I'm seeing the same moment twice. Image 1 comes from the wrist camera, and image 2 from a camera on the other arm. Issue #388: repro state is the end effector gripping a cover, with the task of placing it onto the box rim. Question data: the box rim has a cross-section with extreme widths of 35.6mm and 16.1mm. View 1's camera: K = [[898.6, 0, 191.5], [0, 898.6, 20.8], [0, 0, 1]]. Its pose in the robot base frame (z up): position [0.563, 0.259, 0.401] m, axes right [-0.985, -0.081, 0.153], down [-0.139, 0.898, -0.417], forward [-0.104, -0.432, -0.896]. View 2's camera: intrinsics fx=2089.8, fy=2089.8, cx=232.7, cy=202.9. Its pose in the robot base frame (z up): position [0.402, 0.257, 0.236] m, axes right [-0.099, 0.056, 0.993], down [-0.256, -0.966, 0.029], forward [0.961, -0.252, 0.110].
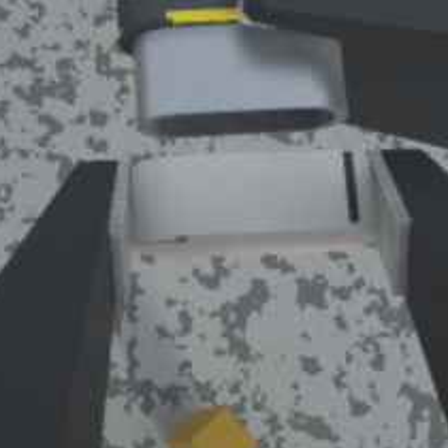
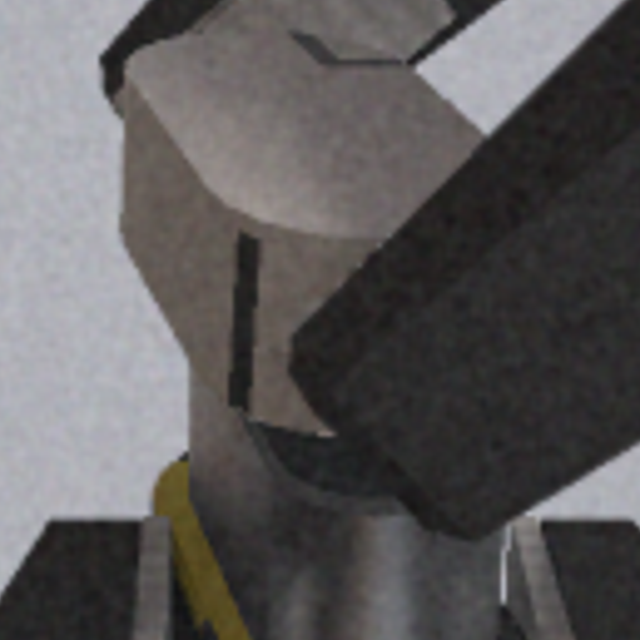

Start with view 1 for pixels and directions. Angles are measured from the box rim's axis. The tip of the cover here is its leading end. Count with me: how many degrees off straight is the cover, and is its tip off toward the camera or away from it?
2.2 degrees, away from the camera.

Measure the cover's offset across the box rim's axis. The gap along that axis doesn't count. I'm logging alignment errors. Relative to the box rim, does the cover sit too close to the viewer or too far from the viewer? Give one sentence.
It sits too far from the viewer.

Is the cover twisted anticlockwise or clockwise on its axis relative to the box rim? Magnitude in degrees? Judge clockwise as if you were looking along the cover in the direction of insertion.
anticlockwise, 1.2 degrees

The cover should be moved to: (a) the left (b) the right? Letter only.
a

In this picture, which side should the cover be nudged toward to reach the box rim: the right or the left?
It should be nudged toward the left.
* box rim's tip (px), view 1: (242, 123)
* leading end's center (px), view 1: (249, 167)
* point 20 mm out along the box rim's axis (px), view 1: (251, 244)
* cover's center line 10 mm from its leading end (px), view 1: (253, 227)
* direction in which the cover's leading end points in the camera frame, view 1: [-0.03, -0.91, 0.40]
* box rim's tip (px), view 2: (340, 381)
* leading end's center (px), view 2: (305, 300)
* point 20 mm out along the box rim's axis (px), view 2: (352, 110)
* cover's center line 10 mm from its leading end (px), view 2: (314, 161)
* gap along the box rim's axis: 7 mm
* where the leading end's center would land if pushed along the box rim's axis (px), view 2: (301, 392)
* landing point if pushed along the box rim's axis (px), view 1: (246, 127)

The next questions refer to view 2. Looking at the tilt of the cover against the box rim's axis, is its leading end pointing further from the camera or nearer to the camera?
nearer

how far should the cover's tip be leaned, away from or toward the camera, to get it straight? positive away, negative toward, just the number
+1.7°

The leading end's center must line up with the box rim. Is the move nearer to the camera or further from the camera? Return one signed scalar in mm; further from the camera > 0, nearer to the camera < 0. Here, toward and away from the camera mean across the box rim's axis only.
2
